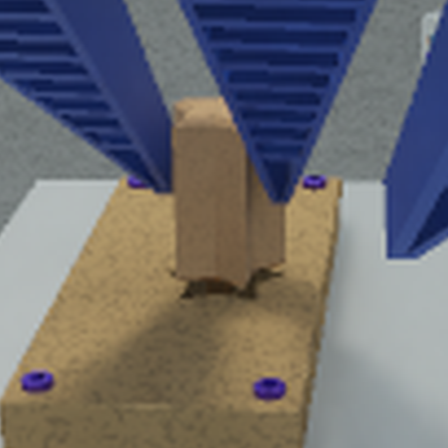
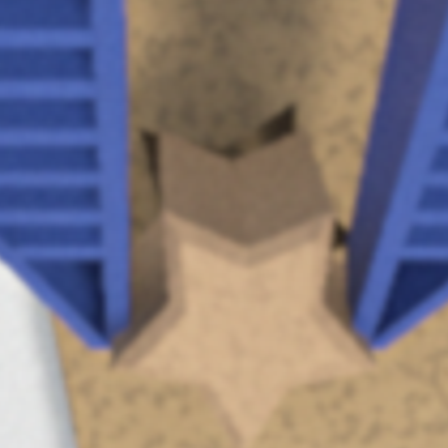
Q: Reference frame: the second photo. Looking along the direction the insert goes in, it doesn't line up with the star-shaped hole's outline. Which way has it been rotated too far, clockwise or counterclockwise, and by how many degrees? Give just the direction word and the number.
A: clockwise 10
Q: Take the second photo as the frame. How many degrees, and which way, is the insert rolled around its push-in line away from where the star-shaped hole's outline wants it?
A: 10° clockwise.
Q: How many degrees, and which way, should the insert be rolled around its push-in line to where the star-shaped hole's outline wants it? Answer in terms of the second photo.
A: 10° counterclockwise.
